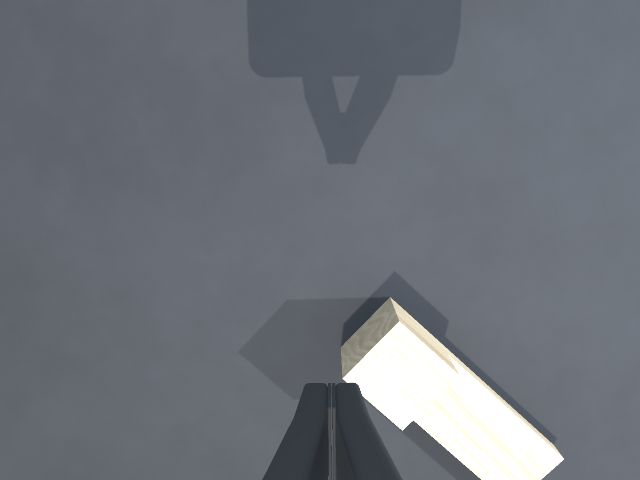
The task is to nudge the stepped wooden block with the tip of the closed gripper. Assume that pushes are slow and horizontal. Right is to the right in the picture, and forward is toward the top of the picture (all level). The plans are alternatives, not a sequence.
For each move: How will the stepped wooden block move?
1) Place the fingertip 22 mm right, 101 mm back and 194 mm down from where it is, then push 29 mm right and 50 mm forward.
It slides, and turns clockwise by about 35° (seen from above).
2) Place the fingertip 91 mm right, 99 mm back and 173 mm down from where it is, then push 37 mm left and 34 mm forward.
It slides along with almost no turn.
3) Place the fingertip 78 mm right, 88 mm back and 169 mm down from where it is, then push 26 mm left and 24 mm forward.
It slides along with almost no turn.
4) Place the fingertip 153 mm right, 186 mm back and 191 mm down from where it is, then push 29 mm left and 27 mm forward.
It slides along with almost no turn.
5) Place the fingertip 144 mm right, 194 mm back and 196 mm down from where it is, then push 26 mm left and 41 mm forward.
It slides along with almost no turn.
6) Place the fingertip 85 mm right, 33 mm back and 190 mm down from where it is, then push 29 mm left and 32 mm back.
It slides, and turns counterclockwise by about 25° (seen from above).
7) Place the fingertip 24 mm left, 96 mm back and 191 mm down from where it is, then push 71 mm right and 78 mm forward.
It slides, and turns clockwise by about 40° (seen from above).
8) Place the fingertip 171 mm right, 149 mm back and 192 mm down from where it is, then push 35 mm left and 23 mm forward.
It slides along with almost no turn.
